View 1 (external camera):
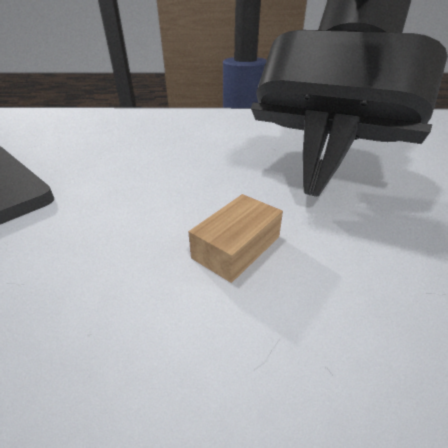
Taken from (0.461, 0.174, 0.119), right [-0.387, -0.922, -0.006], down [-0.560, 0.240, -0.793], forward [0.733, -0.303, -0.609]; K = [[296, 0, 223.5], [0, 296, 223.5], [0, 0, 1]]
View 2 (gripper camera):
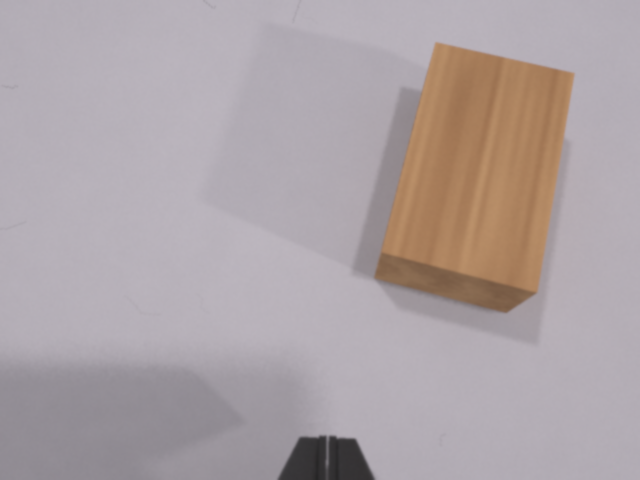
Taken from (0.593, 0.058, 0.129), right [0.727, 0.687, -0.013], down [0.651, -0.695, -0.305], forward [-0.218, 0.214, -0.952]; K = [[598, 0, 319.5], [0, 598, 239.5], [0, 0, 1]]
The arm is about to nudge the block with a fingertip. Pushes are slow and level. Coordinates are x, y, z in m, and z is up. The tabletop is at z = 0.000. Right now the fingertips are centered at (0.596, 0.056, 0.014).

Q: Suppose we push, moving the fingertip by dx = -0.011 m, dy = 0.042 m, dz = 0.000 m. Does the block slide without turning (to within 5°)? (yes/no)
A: yes

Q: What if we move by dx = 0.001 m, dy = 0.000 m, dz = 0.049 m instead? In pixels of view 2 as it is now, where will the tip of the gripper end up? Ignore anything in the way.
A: (332, 471)
